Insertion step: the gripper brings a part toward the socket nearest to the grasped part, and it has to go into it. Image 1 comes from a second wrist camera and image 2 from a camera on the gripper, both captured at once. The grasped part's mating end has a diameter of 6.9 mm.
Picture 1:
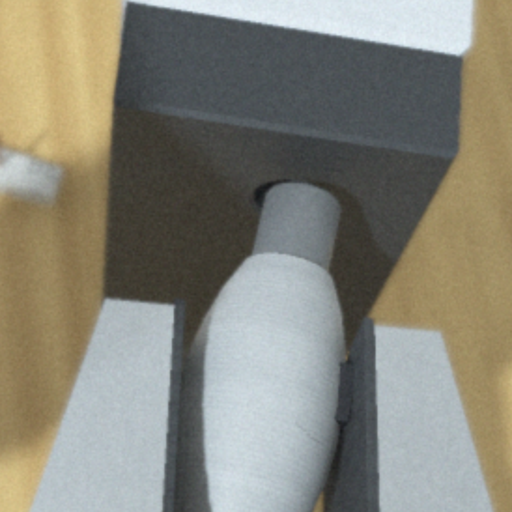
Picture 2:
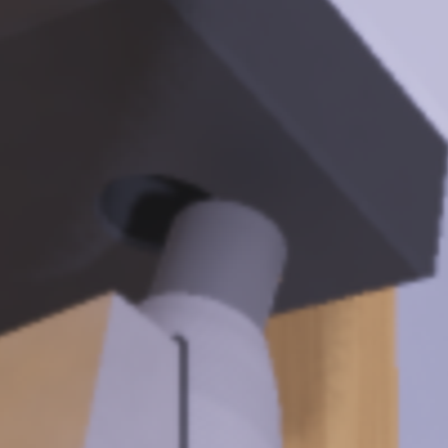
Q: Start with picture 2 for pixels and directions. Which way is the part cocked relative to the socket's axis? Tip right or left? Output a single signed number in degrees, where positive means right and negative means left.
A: 7
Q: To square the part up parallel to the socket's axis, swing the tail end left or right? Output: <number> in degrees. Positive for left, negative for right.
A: -7
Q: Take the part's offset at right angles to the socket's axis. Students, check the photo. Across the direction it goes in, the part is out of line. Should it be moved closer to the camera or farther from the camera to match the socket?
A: Farther
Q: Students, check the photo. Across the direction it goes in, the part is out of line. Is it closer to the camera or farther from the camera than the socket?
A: Closer
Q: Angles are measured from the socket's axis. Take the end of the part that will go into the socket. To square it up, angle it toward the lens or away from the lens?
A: Toward the lens
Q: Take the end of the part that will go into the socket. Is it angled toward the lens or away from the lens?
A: Away from the lens
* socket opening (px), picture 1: (292, 202)
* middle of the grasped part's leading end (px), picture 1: (303, 201)
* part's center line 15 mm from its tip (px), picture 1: (270, 354)
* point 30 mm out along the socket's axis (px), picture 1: (265, 506)
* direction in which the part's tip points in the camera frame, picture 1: [0.21, -0.94, 0.27]
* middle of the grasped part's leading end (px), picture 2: (230, 237)
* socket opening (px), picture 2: (160, 216)
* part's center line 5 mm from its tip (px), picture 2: (208, 305)
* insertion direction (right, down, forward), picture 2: [0.16, -0.90, 0.40]
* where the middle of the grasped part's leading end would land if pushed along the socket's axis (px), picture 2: (236, 197)
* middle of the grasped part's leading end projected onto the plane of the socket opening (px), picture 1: (306, 174)
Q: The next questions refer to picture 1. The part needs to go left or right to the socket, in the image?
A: Left
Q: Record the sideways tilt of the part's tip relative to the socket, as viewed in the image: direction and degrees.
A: Right, 7°
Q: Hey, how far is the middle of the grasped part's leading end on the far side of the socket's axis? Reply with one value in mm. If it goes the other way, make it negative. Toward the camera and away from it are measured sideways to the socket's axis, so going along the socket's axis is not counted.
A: -5.3
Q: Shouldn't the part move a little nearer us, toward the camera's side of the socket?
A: No
